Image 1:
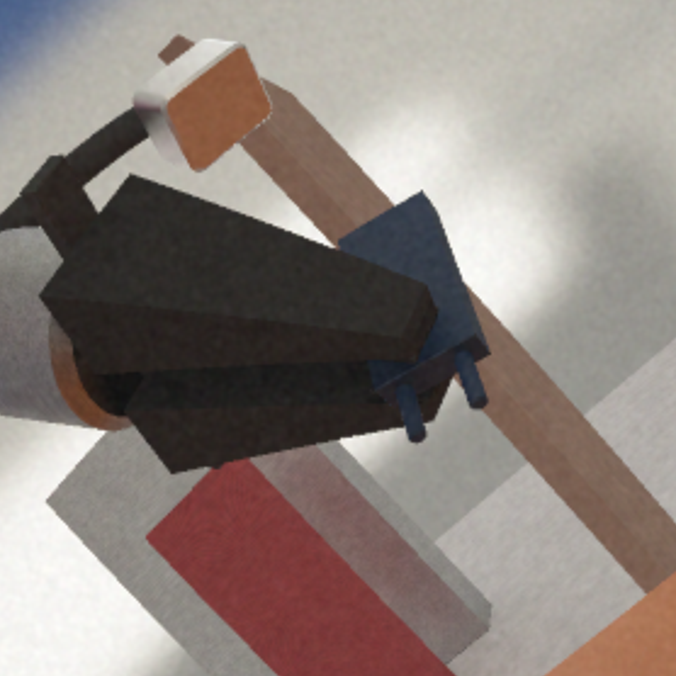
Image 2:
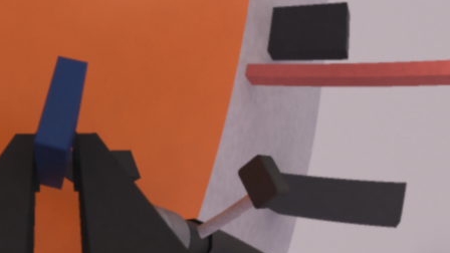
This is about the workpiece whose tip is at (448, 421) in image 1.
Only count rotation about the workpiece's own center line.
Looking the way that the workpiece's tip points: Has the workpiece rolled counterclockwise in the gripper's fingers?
No

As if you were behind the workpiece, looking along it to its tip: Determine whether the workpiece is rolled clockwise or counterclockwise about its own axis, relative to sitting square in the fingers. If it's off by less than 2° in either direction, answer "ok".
Clockwise

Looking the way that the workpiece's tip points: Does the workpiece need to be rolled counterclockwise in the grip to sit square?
Yes
